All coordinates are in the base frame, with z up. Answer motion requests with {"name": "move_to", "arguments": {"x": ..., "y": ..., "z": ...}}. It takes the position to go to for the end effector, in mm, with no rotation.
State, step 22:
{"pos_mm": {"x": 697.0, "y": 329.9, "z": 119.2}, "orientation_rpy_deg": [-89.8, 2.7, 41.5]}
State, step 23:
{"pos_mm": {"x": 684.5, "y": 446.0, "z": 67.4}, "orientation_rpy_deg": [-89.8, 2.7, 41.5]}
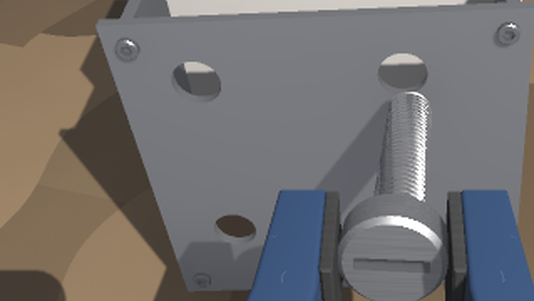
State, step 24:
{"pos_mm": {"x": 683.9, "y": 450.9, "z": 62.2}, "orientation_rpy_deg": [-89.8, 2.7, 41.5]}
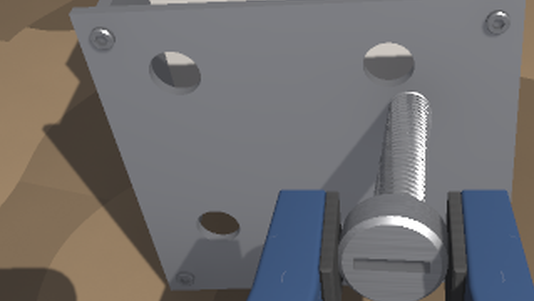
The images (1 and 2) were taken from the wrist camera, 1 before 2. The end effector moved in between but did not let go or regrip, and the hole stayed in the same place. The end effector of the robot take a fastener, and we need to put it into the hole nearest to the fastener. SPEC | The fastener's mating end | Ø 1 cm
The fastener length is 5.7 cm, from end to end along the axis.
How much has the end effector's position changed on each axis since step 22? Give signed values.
{"x": -13.1, "y": 121.0, "z": -57.0}
